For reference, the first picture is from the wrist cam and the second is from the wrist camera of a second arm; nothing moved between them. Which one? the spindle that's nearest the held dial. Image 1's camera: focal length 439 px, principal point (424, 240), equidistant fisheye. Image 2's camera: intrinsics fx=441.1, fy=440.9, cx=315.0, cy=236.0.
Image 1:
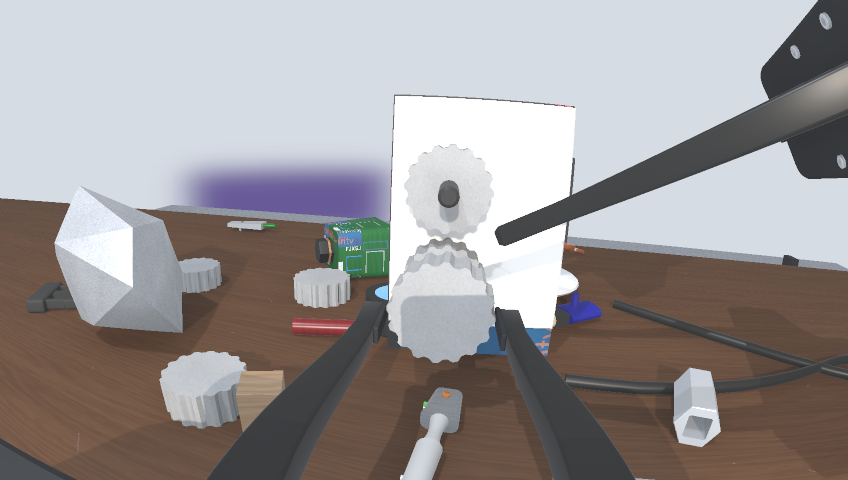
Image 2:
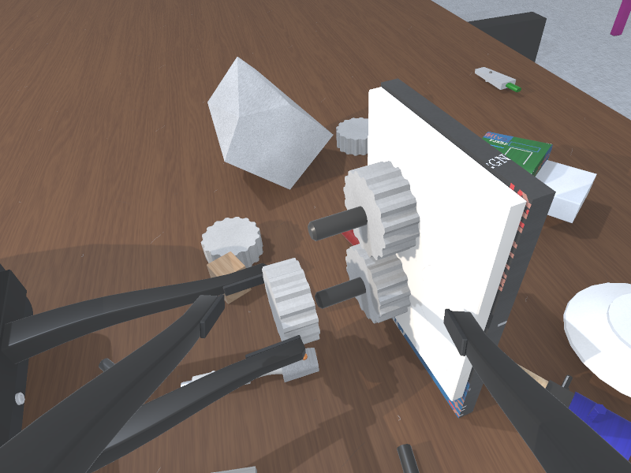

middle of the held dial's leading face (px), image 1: (443, 299)
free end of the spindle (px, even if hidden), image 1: (442, 306)
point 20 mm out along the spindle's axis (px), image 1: (441, 330)
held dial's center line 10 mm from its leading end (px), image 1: (441, 310)
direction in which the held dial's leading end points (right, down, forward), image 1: [0.10, -0.22, 0.97]
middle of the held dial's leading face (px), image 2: (305, 298)
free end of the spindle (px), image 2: (317, 301)
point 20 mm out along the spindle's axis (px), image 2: (273, 316)
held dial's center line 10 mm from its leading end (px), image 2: (283, 305)
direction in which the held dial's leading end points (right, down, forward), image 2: [0.94, -0.26, 0.21]
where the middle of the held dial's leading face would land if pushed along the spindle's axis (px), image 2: (316, 294)
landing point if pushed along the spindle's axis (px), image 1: (443, 295)
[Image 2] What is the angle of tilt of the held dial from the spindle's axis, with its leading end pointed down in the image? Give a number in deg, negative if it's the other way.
+2
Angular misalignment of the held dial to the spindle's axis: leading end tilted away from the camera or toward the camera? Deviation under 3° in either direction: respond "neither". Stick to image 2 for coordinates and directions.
neither
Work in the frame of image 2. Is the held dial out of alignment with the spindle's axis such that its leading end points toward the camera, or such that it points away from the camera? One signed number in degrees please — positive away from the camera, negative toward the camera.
-1
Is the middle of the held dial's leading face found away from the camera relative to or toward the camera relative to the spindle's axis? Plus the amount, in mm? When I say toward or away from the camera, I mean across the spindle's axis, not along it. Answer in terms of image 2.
3.8 mm toward
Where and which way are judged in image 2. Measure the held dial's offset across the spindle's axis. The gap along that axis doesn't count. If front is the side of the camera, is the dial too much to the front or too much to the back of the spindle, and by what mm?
Too much to the front, 3.8 mm.
